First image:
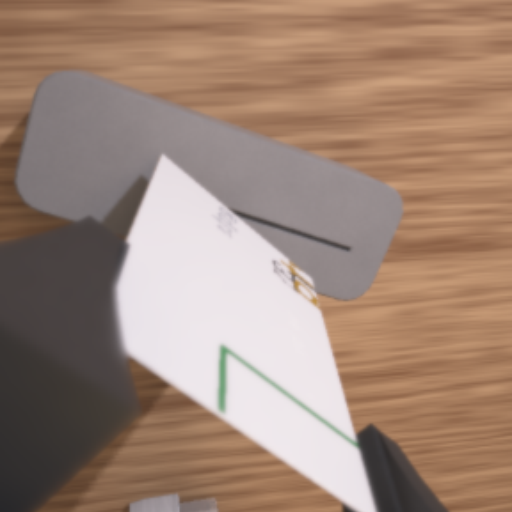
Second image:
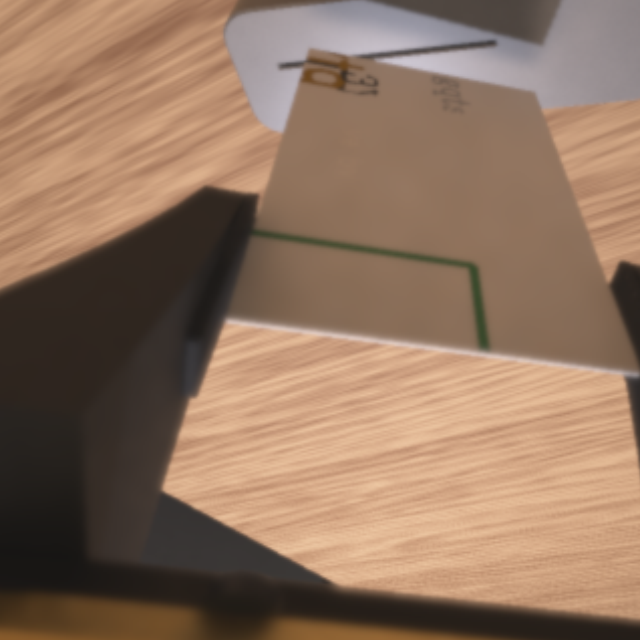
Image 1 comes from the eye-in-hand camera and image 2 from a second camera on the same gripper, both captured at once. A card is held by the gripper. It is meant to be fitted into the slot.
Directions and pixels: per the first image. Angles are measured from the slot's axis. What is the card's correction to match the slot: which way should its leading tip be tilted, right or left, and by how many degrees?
Left, 8 degrees
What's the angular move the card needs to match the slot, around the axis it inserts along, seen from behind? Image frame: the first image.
21 degrees counterclockwise
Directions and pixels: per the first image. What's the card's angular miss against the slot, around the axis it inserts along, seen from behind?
21 degrees clockwise
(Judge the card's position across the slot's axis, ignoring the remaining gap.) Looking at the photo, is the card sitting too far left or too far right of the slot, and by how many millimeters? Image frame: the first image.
Too far left, 10 mm
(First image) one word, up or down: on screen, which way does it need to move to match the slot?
down
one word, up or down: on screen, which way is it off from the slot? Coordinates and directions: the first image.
up
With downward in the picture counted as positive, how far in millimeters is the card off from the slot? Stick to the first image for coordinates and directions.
-4 mm
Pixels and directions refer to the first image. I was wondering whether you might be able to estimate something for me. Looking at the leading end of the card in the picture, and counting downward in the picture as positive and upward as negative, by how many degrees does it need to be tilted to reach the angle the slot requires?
+6°
